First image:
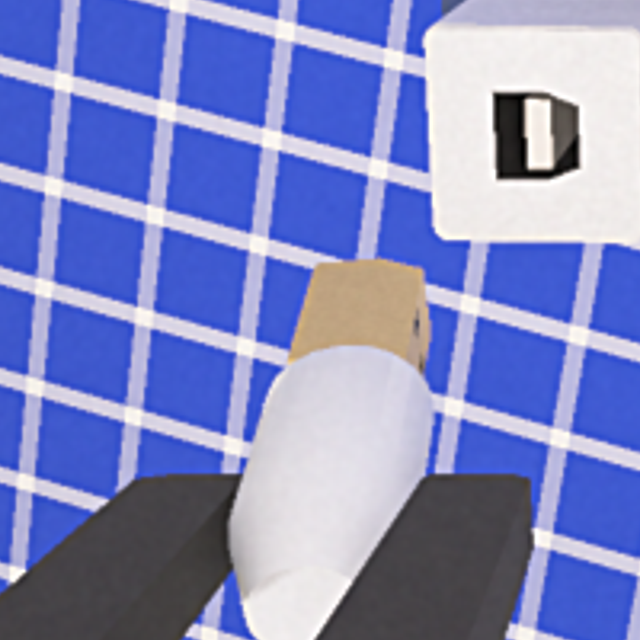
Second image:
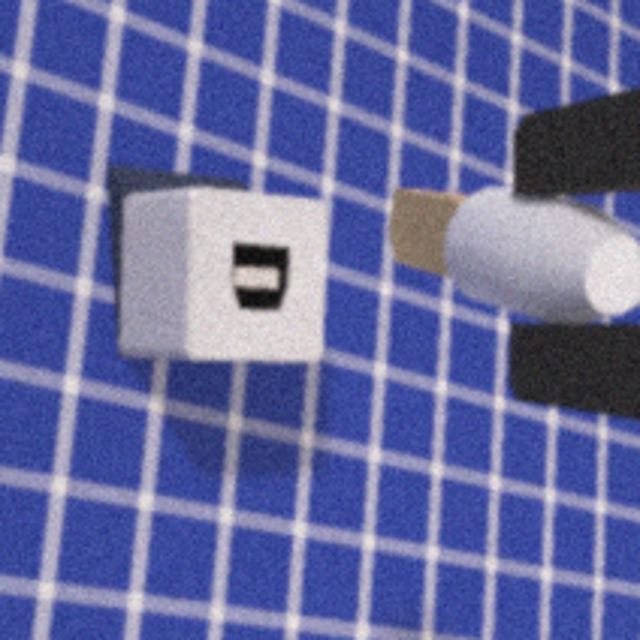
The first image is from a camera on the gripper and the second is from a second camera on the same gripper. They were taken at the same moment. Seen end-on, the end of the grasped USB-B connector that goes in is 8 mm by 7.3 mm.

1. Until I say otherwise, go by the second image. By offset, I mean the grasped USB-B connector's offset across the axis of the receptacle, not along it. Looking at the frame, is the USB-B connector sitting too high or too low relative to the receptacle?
Too high

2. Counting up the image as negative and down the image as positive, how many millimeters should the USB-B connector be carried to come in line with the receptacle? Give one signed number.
+4.7 mm

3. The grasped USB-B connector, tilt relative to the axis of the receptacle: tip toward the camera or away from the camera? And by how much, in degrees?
away, 13 deg

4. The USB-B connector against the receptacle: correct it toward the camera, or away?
away

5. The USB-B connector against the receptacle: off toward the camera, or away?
toward the camera

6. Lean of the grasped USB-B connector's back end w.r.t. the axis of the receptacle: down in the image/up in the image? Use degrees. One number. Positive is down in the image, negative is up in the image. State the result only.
10

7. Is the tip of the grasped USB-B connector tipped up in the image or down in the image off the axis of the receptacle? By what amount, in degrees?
up, 10 deg
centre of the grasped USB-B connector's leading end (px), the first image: [375, 303]
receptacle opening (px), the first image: [536, 136]
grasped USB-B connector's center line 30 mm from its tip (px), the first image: [306, 606]
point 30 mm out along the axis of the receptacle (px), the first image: [435, 259]
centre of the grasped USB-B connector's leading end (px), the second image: [422, 227]
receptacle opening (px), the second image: [260, 277]
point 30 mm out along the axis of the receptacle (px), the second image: [442, 273]
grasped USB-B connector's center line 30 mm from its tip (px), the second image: [614, 274]
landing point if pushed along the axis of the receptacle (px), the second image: [238, 238]
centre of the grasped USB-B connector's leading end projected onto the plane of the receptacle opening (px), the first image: [489, 171]

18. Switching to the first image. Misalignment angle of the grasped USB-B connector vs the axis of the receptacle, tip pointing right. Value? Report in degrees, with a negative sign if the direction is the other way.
-11

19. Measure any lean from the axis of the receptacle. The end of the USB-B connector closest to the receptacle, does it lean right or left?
It leans left.
